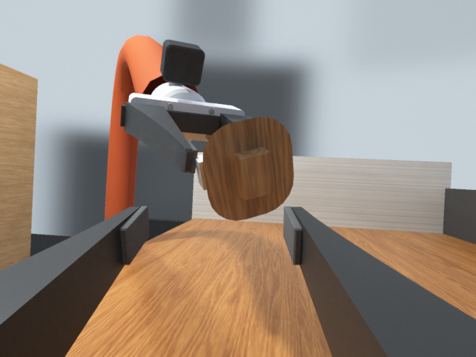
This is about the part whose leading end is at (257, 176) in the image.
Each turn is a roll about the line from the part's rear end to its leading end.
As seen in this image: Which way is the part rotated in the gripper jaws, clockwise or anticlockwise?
anticlockwise
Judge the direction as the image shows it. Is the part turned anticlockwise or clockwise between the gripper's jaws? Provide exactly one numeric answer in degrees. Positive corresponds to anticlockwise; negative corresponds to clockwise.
17
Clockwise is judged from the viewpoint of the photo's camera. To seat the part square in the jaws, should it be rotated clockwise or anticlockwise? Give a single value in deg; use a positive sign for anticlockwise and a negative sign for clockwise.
-17
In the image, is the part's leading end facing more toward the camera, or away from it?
toward
